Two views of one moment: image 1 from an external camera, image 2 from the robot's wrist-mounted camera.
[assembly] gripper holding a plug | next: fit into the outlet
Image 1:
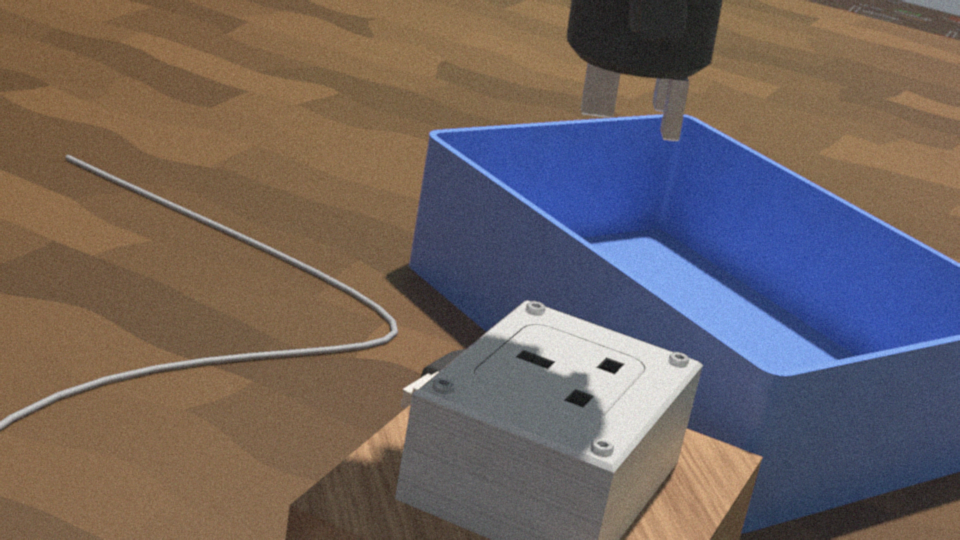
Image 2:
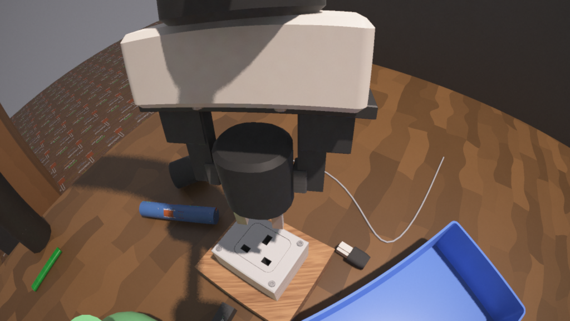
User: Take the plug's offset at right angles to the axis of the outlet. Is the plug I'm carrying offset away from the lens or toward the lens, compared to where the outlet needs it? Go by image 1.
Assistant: It's offset away from the lens.
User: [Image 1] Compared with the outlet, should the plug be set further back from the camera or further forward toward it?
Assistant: Further forward
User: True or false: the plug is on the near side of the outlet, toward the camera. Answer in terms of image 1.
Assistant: False
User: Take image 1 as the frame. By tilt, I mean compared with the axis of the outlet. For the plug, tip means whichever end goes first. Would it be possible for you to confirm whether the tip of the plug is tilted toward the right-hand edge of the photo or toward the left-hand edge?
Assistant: It is tilted toward the right-hand edge.
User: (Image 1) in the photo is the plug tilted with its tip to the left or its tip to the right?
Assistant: right
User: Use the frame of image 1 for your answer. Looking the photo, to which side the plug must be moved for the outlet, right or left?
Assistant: Left
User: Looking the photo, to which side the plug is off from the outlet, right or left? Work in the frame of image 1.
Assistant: Right
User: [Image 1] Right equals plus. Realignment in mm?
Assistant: -3 mm
